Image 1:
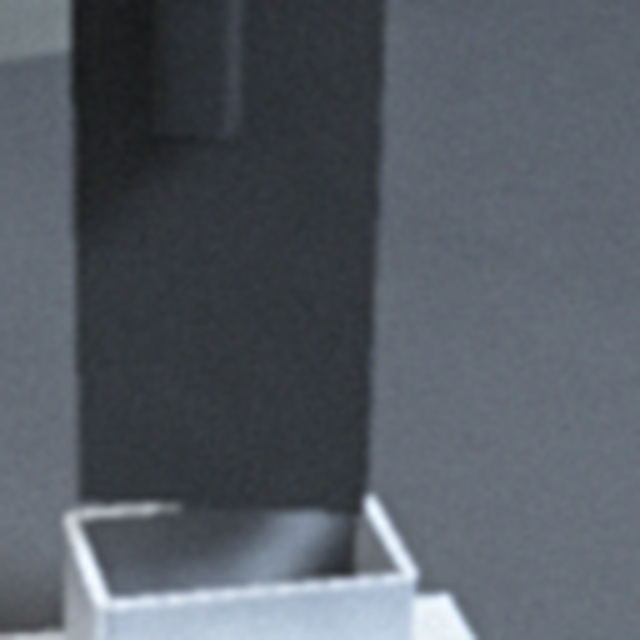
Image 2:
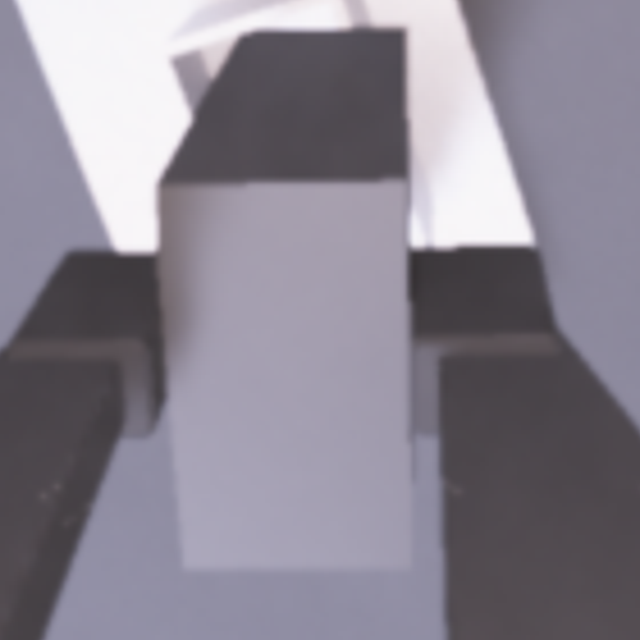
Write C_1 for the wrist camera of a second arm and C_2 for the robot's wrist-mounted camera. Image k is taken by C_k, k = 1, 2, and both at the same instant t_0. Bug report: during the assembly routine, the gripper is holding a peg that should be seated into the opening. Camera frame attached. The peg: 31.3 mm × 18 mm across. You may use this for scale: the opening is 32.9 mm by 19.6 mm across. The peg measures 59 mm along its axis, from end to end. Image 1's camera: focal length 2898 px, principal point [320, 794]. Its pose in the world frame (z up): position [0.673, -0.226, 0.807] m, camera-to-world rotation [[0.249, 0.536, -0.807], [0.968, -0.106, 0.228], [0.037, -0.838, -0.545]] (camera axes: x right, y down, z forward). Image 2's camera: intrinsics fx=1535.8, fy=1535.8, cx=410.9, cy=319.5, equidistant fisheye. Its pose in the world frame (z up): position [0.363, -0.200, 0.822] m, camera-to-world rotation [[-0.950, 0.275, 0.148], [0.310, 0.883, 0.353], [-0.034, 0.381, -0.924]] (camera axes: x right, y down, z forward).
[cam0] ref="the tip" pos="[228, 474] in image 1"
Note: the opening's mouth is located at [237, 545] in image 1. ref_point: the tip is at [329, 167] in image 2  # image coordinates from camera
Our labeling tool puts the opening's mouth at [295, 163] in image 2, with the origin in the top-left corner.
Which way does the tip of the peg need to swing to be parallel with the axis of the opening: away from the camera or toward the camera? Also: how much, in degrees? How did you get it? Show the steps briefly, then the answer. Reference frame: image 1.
If it were straight, the peg would be seen about 63° from end-on
It's seen about 65° from end-on
Its tail end leans 65 - 63 = 2° away from the camera, so its tip points toward the camera
=> away, 2°
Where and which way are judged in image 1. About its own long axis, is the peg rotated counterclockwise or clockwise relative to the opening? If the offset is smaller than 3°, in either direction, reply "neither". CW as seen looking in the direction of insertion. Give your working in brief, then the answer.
Across its tip, its midline runs from [88, 467] to [370, 480]
Matched to the opening, that would run from [89, 486] to [365, 462]
So it's rolled about 17° clockwise
=> clockwise
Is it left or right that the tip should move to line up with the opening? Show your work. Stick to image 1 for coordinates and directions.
Tip at [228, 474], opening at [237, 545]
Gap along the axis ≈ 6.5 mm
Pushed straight in, it lands at [227, 526]
Its miss has a component of 10.6 px left
Scale that way ≈ 8.98 px/mm
Offset = 10.6 / 8.98 = 1.2 mm
=> right
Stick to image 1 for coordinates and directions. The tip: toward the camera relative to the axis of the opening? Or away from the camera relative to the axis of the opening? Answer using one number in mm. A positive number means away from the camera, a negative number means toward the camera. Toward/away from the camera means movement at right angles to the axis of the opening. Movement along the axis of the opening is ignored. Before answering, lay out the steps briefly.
Image 1: tip at [228, 474], opening at [237, 545]
Image 2: tip at [329, 167], opening at [295, 163]
Let g be the gap along the axis, d the offset away from image 1's camera, and s the offset to the right in image 1
s ≈ -1.2 mm
In image 1 it looks 7.9 mm out along the axis: 0.88 g + 0.47 d = 7.9
In image 2 it looks 3.6 mm across the axis (right is positive): 0.9 d + 0.43 s = 3.6
Solving: g = 6.5 mm, d = 4.6 mm
=> 4.6
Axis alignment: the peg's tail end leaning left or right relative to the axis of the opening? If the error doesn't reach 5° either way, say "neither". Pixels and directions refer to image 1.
neither
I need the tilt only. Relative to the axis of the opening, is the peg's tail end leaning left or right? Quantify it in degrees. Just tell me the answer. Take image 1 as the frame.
left, 1°
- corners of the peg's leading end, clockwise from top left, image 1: [97, 434], [372, 447], [367, 515], [78, 502]
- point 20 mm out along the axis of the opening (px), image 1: [241, 380]
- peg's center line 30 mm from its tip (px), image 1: [231, 214]
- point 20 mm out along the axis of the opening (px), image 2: [274, 219]
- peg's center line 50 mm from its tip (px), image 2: [295, 342]
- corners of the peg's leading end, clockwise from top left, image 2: [241, 28], [408, 25], [413, 299], [254, 301]
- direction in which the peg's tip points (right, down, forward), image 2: [0.00, -0.37, 0.93]
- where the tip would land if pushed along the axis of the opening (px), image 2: [333, 150]
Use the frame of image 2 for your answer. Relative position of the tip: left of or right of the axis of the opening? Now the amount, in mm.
right, 3.7 mm
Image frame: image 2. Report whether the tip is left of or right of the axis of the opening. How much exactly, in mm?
right, 3.7 mm
